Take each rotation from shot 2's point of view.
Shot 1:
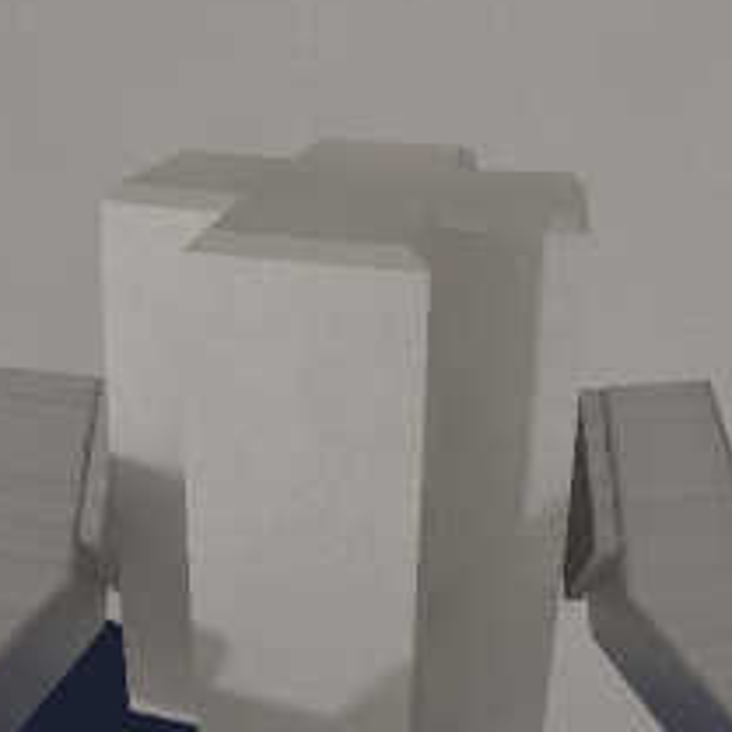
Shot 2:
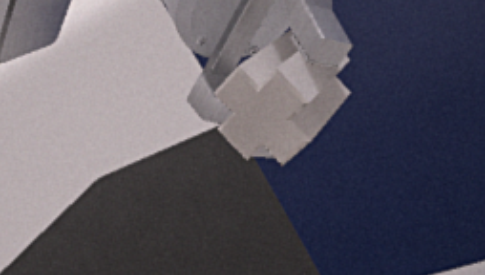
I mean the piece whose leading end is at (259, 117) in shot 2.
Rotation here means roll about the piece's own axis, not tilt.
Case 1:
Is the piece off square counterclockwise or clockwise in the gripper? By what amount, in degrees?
11° clockwise
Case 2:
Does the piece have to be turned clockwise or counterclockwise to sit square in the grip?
Counterclockwise
